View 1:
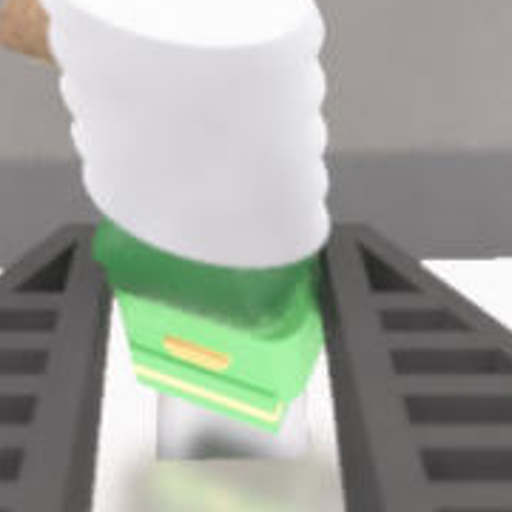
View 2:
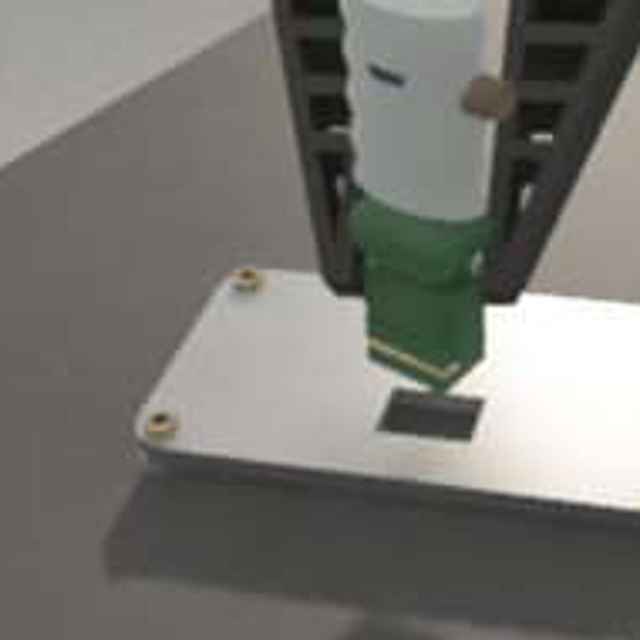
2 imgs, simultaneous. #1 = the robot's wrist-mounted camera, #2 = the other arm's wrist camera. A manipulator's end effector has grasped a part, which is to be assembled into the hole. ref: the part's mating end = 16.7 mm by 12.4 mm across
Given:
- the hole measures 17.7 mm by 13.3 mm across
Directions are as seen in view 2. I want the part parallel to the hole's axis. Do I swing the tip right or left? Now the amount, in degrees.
1 degree right
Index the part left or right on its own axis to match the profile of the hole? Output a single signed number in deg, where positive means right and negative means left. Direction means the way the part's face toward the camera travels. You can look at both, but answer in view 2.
+23
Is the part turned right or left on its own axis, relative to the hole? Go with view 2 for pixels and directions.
left
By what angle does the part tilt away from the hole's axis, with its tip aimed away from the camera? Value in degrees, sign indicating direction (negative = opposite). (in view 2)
+3
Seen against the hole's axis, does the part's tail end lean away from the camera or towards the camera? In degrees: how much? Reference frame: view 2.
3 degrees towards
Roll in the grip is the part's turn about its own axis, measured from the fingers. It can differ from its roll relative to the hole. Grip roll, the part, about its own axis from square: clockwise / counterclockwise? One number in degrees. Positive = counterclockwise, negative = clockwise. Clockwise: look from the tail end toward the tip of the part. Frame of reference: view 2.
-23
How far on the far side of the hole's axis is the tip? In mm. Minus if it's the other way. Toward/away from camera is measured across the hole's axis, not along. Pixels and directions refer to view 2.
0.0
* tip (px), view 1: x=228, y=363
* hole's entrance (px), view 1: x=231, y=404
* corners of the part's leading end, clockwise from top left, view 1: x=184, y=296, x=313, y=341, x=275, y=434, x=142, y=385
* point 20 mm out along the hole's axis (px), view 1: x=225, y=332
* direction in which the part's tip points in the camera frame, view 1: [0.08, 0.59, 0.80]
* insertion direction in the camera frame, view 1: [0.05, 0.55, 0.83]
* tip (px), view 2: x=427, y=360
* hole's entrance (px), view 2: x=431, y=414
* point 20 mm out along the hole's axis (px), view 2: x=425, y=322
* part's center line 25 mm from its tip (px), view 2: x=422, y=240
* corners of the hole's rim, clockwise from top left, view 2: x=393, y=386, x=487, y=397, x=470, y=443, x=373, y=431
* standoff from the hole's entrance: 11.9 mm
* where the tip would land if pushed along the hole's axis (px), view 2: x=431, y=414
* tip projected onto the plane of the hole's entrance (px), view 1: x=231, y=404
